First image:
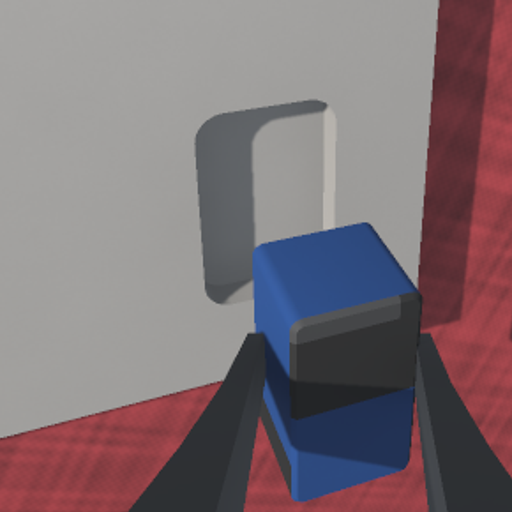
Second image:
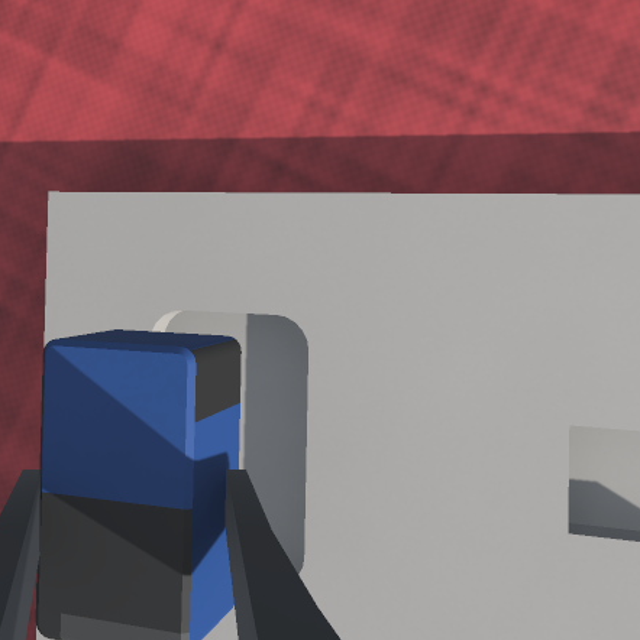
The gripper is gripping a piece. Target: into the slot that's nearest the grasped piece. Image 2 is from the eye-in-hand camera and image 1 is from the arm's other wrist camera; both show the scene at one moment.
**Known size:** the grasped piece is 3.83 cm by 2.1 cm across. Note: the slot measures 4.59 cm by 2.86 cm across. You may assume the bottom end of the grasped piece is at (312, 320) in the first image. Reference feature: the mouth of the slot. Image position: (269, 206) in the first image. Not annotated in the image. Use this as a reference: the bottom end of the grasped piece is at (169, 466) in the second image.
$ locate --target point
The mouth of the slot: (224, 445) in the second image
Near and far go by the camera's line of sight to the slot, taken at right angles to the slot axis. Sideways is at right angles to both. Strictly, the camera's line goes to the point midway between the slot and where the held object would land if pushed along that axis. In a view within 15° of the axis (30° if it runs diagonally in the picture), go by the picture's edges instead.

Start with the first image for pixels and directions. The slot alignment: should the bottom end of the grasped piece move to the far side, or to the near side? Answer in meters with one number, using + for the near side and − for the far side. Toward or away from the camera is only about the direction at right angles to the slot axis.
+0.0017
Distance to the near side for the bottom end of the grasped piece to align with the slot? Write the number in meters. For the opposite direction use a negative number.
+0.0017
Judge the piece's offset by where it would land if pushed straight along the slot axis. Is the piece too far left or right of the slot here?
left
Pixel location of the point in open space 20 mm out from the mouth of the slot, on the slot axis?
(300, 263)
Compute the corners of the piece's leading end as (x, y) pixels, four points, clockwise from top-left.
(255, 246), (367, 222), (360, 383), (261, 411)
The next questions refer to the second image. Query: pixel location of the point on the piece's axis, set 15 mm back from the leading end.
(128, 487)
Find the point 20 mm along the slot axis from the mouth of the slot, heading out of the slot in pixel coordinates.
(185, 467)
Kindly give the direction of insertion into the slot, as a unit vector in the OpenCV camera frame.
[0.37, 0.04, 0.93]
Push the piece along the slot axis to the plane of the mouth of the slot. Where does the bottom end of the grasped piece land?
(237, 430)
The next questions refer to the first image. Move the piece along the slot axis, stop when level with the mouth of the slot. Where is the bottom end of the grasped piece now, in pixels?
(259, 219)
